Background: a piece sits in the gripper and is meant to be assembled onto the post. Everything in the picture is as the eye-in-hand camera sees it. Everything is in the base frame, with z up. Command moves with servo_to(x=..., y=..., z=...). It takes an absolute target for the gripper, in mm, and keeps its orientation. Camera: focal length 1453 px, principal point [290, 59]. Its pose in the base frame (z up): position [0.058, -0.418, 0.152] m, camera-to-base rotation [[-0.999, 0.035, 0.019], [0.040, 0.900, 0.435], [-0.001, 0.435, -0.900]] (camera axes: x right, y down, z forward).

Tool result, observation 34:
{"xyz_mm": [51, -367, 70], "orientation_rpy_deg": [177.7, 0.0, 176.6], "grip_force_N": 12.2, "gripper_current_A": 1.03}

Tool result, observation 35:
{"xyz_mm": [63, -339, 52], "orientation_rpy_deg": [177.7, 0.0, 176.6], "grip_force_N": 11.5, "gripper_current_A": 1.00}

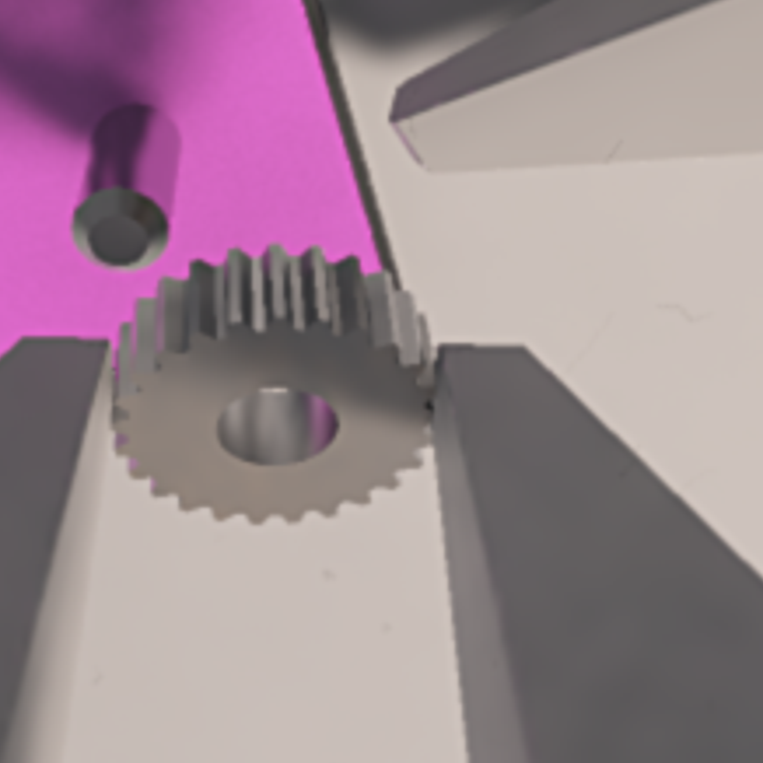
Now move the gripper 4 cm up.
servo_to(x=63, y=-339, z=92)
